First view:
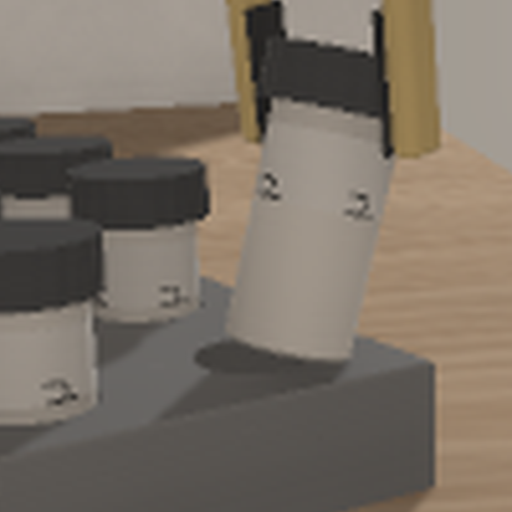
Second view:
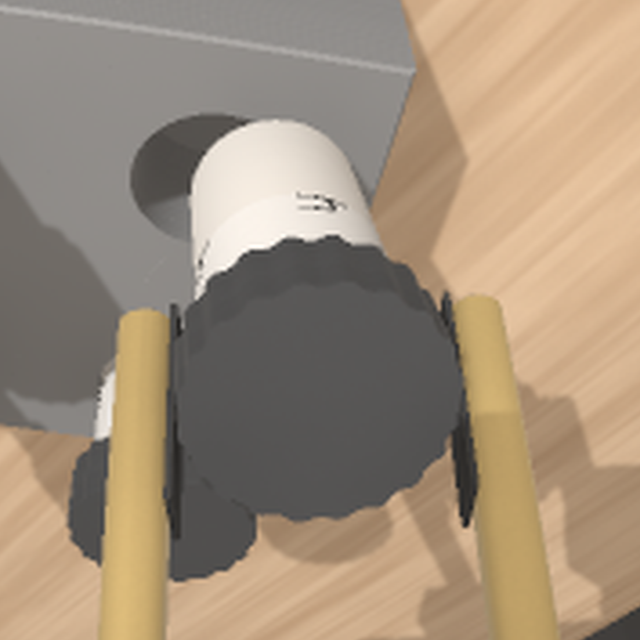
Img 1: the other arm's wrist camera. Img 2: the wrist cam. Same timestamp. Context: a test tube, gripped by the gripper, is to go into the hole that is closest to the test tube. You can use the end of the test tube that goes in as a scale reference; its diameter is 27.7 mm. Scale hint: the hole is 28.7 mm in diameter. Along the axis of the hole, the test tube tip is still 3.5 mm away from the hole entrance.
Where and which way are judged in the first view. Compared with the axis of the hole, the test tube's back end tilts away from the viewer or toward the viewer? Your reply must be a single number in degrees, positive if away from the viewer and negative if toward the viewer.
+8
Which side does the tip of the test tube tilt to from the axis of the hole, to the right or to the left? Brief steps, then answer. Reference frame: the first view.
Tip at (286, 347)
50 mm back along its center line: (337, 115)
If it were straight, that would be at (279, 112)
The difference has a component of 58.5 px to the right
At about 4.85 px/mm, that's 58.5 / 4.85 = 12.1 mm
Its back end leans asin(12.1 / 50) = 14° that way, so its tip points to the left
Answer: left
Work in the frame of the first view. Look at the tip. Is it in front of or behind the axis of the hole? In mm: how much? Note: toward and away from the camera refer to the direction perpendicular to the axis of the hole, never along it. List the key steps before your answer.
The first view: tip at (286, 347), hole at (256, 354)
The second view: tip at (273, 195), hole at (214, 183)
Let g be the gap along the axis, d the offset away from the first view's camera, and s the offset to the right in the first view
s ≈ 6.7 mm
In the first view it looks 1.3 mm out along the axis: 0.96 g + 0.28 d = 1.3
In the second view it looks 9.9 mm across the axis (right is positive): -0.77 d + 0.64 s = 9.9
Solving: g = 3.5 mm, d = -7.3 mm
Answer: 7.3 mm in front
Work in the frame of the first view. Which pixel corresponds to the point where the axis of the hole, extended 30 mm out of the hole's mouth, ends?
(251, 220)
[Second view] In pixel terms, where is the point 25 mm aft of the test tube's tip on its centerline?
(288, 264)
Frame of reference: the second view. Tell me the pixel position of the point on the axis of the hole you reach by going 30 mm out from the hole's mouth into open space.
(210, 308)
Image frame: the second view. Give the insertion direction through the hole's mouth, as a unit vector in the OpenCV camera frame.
[-0.01, -0.64, 0.77]
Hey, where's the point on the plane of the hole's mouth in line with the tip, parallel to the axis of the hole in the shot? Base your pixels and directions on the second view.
(272, 182)
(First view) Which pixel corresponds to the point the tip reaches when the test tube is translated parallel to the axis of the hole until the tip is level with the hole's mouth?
(287, 363)
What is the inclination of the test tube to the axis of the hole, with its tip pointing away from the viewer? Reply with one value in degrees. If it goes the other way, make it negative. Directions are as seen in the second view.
+15
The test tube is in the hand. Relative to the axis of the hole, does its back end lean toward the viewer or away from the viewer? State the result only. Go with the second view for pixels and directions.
toward
